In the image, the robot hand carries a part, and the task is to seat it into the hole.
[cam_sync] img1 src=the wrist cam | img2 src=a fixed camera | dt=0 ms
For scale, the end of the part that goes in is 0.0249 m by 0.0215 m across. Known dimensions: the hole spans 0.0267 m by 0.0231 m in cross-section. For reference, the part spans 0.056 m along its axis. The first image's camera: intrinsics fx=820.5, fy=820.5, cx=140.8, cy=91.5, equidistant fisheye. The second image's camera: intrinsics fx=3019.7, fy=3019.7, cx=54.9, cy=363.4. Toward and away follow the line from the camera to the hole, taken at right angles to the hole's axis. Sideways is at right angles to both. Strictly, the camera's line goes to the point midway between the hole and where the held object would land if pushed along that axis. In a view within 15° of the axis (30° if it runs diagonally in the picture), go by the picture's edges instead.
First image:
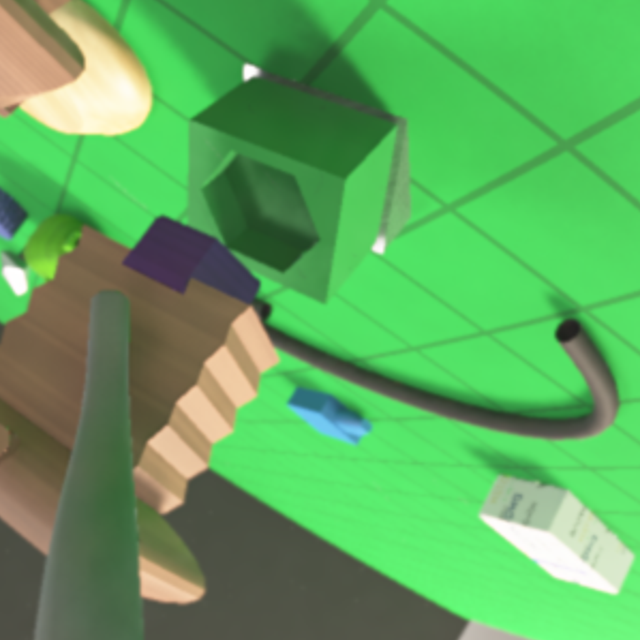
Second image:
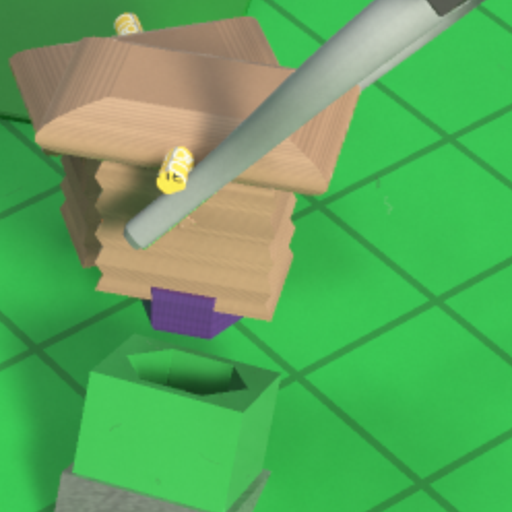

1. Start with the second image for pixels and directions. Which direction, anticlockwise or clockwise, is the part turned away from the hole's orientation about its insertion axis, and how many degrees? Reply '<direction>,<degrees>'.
anticlockwise,5

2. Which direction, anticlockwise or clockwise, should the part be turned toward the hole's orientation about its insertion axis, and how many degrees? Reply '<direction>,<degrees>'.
clockwise,5

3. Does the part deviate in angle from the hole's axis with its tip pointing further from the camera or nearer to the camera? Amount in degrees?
24 degrees further

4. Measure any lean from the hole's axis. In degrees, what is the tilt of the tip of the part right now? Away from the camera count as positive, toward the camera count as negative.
+24°

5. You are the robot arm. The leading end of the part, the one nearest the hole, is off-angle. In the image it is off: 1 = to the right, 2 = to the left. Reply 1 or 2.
1

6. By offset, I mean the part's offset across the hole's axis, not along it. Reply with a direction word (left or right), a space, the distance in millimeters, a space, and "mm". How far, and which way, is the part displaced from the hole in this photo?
left 1.3 mm

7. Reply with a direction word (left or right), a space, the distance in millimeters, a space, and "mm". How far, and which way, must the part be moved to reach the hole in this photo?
right 1.3 mm

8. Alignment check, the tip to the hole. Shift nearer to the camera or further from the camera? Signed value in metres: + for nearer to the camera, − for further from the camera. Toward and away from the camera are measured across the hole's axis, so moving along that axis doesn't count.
-0.0004

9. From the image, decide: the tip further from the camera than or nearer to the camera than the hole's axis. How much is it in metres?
0.0004 m nearer
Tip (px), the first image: (206, 256)
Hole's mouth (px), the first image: (258, 213)
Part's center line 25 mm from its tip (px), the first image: (123, 371)
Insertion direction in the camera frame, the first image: [0.63, -0.39, 0.68]
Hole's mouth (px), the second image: (187, 372)
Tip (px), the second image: (194, 302)
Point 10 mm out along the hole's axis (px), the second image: (195, 327)
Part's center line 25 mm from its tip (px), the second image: (196, 208)
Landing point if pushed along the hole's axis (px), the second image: (181, 371)
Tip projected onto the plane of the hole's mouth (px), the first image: (253, 214)
